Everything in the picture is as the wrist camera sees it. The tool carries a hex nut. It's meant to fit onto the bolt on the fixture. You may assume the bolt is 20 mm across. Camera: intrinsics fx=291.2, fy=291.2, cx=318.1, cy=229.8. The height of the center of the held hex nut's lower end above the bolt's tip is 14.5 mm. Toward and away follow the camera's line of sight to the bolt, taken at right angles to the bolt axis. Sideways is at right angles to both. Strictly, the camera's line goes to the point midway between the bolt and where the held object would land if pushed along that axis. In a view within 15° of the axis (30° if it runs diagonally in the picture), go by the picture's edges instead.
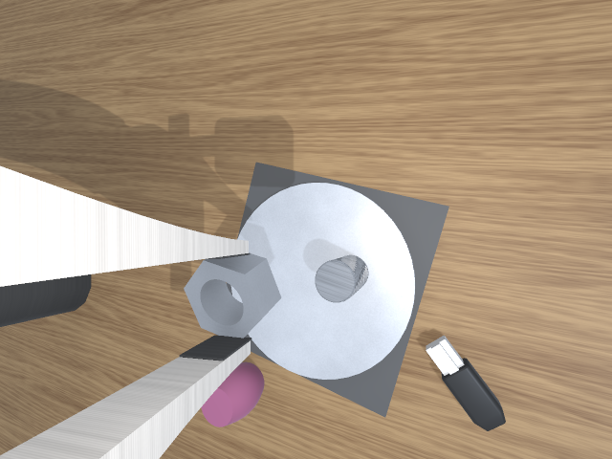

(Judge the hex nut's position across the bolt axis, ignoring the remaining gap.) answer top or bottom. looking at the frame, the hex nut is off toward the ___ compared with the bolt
top
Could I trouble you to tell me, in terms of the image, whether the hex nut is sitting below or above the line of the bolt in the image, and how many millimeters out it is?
Above, 13 mm
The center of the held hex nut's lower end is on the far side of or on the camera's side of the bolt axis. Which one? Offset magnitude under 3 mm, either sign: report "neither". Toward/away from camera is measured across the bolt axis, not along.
Far side
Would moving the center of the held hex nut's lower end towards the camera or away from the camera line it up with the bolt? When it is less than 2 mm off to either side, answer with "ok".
Towards
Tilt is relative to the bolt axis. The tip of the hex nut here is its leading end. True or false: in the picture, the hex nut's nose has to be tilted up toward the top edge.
False
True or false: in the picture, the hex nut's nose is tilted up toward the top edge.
True
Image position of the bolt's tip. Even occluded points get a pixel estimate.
[334, 281]
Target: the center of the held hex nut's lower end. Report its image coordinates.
[245, 284]
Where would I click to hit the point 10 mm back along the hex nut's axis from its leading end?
[231, 294]
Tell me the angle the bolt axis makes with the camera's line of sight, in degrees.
19
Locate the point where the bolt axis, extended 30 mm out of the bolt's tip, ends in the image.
[309, 294]
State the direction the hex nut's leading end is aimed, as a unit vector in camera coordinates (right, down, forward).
[0.33, -0.27, 0.91]
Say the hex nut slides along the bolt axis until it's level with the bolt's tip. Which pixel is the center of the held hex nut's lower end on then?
[261, 279]
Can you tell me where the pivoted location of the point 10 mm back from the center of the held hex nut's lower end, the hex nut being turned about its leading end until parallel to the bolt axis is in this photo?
[231, 288]
